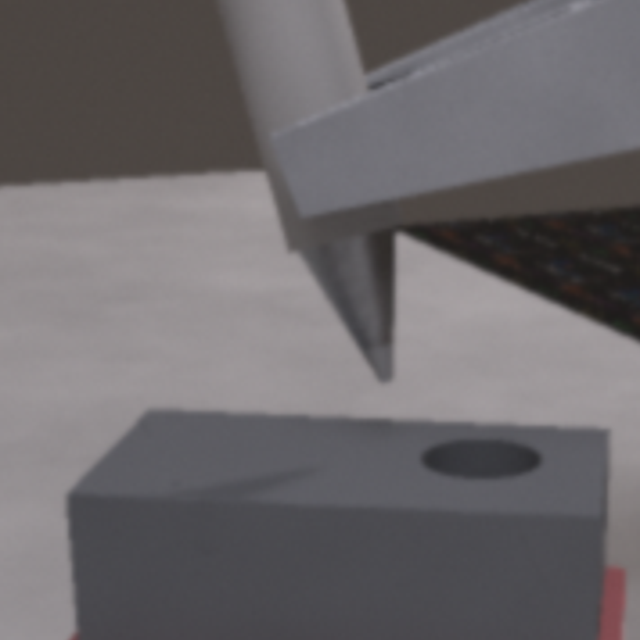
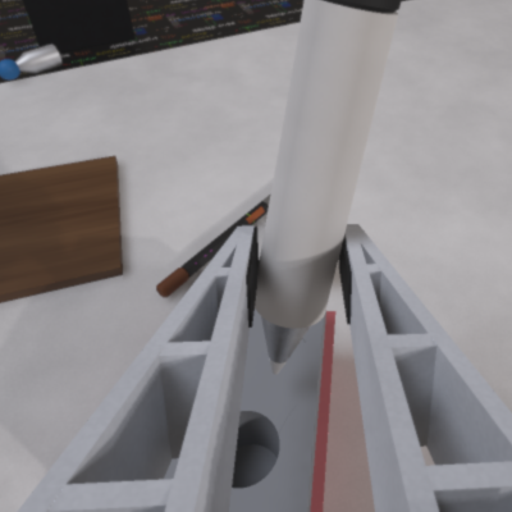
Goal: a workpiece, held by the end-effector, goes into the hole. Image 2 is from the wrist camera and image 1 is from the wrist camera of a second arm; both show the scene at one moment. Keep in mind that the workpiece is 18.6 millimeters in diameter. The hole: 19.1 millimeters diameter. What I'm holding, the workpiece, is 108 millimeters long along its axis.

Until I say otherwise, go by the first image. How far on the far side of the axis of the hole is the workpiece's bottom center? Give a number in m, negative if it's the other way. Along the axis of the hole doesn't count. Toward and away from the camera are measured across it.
+0.0086
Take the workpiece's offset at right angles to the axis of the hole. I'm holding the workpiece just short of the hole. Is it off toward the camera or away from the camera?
It's off away from the camera.
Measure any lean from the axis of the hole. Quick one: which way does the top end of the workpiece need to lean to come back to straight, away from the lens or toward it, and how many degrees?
Toward the lens, 11°
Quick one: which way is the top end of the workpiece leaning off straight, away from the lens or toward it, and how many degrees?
Away from the lens, 11°
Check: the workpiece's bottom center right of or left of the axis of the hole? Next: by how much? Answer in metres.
Left, 0.0149 m
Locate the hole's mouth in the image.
(481, 458)
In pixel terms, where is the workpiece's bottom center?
(387, 382)
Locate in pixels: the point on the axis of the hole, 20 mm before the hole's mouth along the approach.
(482, 336)
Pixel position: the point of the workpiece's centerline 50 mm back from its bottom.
(300, 71)
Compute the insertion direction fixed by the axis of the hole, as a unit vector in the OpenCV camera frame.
[-0.03, 0.94, 0.34]
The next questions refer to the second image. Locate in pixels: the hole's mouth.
(242, 447)
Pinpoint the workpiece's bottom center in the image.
(275, 371)
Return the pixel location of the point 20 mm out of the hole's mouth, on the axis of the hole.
(236, 411)
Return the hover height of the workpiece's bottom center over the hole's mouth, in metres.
0.0100 m
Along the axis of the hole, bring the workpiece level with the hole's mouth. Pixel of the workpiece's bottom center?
(276, 389)
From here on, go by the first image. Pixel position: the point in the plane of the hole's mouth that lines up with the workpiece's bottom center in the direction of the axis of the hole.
(387, 441)
